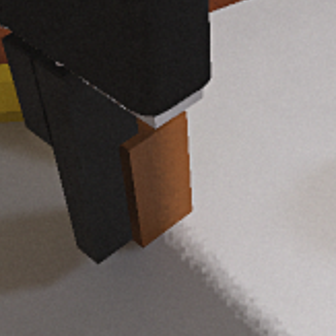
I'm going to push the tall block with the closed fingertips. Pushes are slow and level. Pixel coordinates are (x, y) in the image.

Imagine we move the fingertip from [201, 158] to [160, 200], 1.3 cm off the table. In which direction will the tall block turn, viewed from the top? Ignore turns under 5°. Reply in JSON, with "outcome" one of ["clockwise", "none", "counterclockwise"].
{"outcome": "none"}
